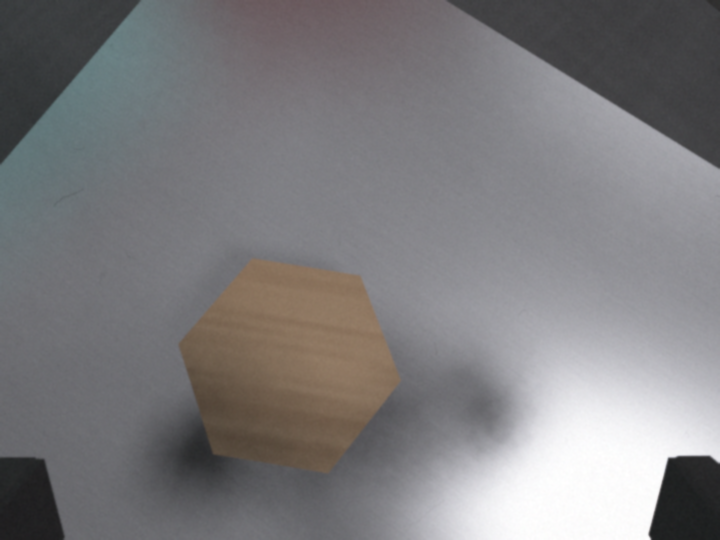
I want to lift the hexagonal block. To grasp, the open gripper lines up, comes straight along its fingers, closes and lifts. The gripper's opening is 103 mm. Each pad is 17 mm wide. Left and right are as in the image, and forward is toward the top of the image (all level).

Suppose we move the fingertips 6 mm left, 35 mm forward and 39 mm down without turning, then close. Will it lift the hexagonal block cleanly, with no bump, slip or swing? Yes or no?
Yes
